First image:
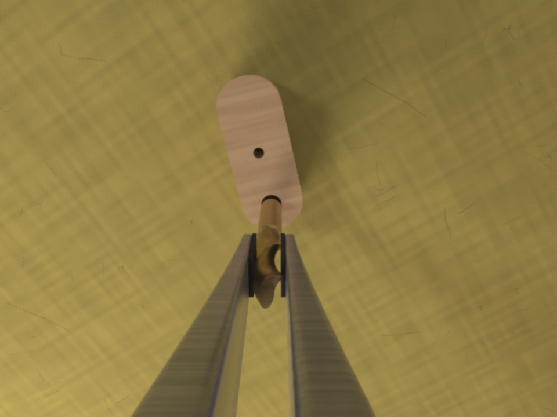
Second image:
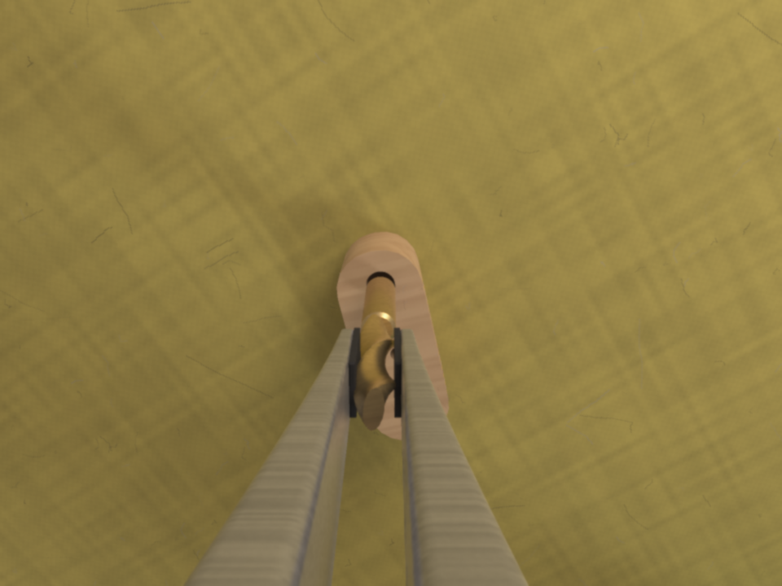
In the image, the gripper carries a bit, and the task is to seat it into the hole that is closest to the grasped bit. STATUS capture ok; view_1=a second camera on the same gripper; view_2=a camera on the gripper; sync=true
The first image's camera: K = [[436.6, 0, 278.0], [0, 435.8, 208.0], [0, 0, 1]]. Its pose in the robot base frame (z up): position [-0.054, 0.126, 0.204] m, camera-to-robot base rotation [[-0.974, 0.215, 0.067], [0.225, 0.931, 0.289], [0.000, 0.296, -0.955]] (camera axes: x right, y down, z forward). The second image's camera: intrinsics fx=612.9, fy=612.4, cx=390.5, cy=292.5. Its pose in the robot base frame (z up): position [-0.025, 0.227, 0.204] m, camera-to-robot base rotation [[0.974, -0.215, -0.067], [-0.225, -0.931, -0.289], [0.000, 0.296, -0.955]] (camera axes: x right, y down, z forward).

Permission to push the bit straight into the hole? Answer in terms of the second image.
Yes. It's lined up and straight, so slide it straight in.
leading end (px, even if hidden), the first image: (271, 208)
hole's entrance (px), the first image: (271, 205)
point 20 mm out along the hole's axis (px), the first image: (270, 220)
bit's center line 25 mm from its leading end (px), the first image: (270, 228)
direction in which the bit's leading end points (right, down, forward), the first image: [0.00, -0.30, 0.96]
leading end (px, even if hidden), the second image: (380, 290)
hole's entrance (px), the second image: (380, 285)
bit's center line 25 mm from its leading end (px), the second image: (379, 318)
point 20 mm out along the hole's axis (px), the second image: (379, 306)
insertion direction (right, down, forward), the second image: [0.00, -0.30, 0.96]
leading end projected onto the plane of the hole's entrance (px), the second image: (380, 285)
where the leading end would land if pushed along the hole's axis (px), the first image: (271, 205)

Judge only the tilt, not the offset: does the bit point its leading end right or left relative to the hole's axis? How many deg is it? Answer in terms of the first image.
0°
